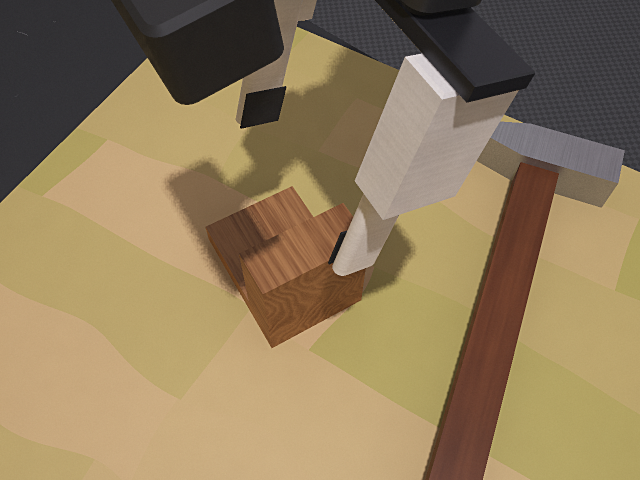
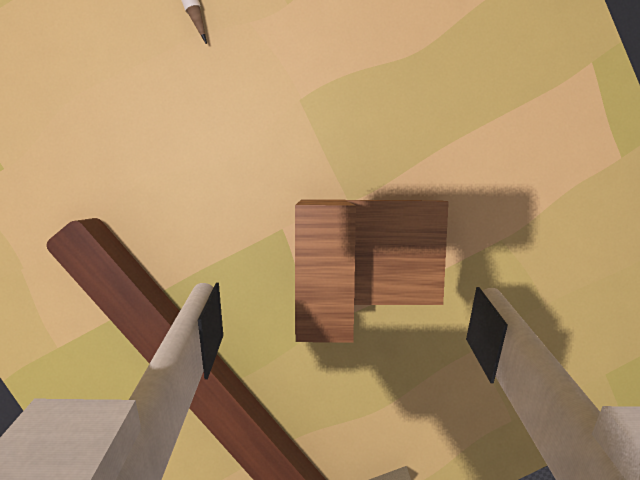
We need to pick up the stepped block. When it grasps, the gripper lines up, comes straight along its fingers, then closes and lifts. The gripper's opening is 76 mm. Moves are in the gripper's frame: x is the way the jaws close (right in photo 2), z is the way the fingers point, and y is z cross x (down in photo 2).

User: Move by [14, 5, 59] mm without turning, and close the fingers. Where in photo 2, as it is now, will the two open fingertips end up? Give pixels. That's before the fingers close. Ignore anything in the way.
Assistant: [283, 246] and [453, 249]

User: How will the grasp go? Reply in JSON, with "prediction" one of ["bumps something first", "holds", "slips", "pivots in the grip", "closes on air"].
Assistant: {"prediction": "holds"}

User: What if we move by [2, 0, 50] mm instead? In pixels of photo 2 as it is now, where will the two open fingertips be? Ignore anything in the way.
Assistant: [251, 244] and [432, 247]

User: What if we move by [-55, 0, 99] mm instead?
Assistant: [159, 205] and [301, 208]
